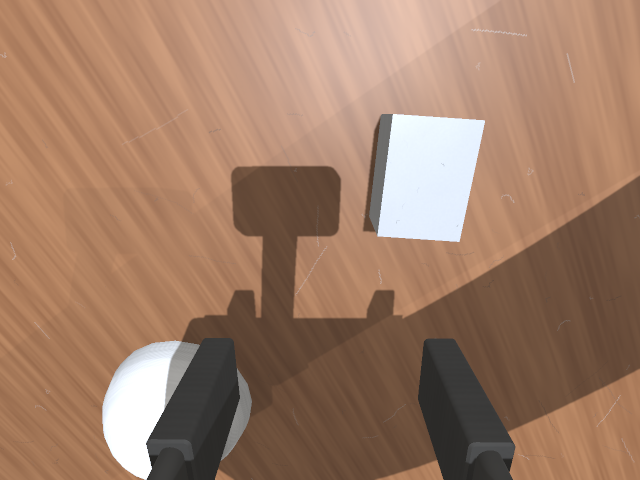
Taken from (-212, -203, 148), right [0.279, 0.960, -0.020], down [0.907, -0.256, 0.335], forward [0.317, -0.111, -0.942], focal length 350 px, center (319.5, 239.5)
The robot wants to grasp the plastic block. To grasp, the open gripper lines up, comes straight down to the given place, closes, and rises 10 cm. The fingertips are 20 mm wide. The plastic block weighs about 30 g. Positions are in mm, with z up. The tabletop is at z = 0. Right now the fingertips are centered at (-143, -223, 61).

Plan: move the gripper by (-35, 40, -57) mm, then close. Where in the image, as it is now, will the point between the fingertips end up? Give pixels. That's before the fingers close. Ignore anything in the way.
(398, 185)

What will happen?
It's held firmly, and lifts cleanly.

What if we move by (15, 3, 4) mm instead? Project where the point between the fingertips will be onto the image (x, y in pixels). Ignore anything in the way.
(349, 414)

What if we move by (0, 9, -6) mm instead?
(354, 350)

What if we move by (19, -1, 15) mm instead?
(344, 460)

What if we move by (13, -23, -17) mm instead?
(276, 380)
